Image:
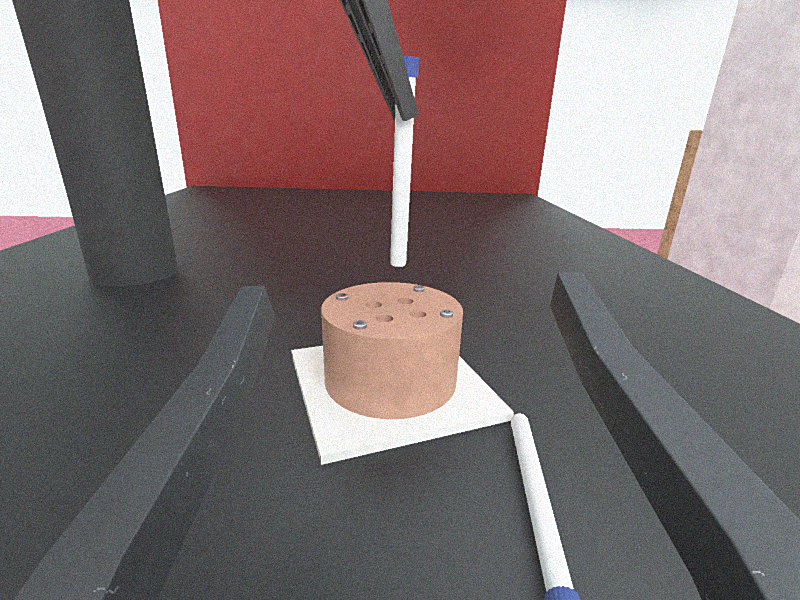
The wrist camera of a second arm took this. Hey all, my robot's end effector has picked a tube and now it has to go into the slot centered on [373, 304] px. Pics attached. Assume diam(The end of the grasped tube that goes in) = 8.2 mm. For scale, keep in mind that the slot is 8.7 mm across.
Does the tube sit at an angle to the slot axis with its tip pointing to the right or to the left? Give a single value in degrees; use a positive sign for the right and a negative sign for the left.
-1
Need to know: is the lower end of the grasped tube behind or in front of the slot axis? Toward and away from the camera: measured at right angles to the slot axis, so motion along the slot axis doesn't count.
behind
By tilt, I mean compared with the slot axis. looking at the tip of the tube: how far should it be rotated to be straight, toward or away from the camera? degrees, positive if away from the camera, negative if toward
-3°
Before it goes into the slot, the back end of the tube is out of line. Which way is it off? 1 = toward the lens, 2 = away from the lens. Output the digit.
1
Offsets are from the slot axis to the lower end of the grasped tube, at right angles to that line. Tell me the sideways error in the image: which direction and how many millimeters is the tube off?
Right, 12 mm
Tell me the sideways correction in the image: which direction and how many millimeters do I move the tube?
Left, 12 mm
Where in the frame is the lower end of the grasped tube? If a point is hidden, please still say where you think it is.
(398, 264)
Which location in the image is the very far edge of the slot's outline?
(374, 301)
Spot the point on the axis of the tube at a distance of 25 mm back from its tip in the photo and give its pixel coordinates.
(400, 216)
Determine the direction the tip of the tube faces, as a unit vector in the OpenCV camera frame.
[-0.04, 0.90, 0.43]
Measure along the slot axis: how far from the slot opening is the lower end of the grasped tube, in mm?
21 mm
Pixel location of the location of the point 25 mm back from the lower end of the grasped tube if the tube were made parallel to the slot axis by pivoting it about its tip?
(399, 215)
